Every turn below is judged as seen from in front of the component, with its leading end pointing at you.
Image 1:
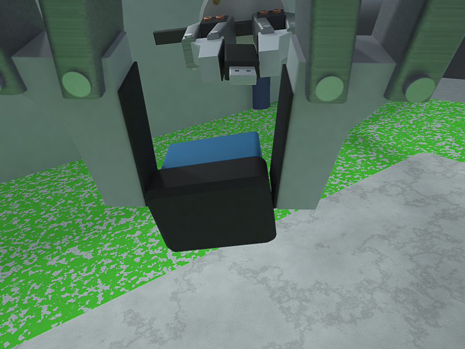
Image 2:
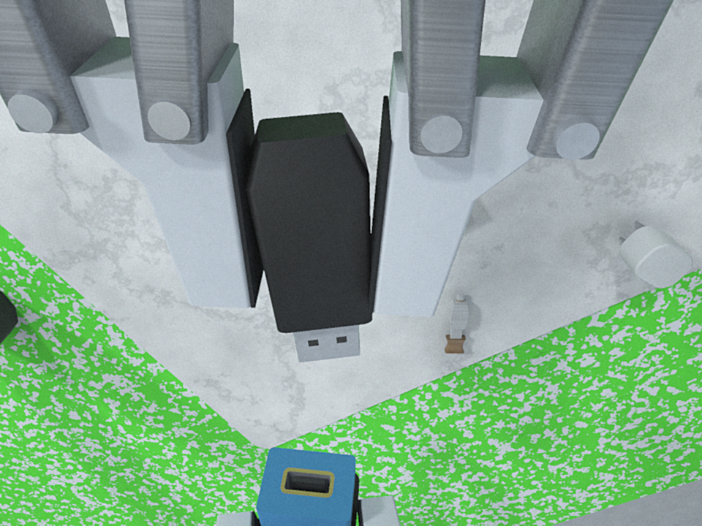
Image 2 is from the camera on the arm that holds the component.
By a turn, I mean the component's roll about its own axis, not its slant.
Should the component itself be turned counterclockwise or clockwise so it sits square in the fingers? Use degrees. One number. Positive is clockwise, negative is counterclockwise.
-7.8
